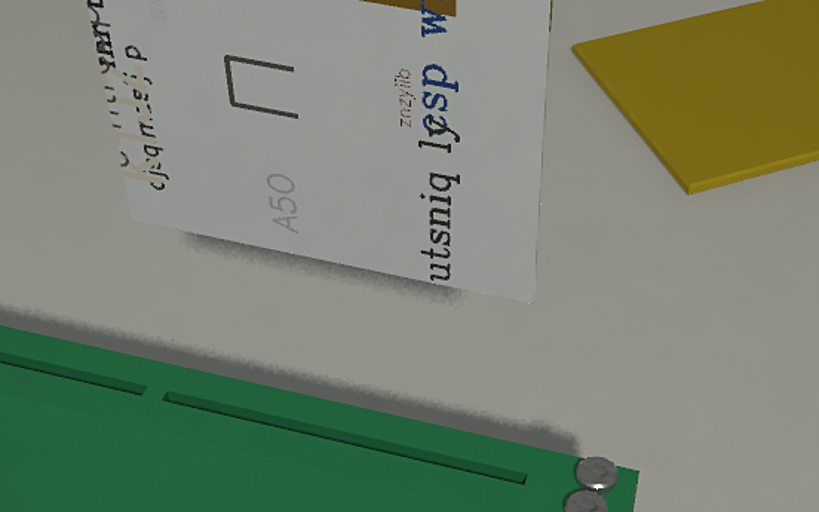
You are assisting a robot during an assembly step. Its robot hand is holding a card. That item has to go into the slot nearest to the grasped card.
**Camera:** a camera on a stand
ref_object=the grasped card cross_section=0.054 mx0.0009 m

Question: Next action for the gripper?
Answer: It's lined up and straight, so guide it straight in.
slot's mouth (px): x=341, y=436
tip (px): x=328, y=259
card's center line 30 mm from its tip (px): x=311, y=56
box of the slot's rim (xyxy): [163, 390, 526, 484]
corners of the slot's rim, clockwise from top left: x=169, y=390, x=526, y=473, x=522, y=484, x=163, y=400
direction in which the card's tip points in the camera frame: [-0.01, 0.66, 0.75]
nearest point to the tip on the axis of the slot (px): x=326, y=262
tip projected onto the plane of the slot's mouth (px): x=342, y=433
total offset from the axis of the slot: 0.5 mm
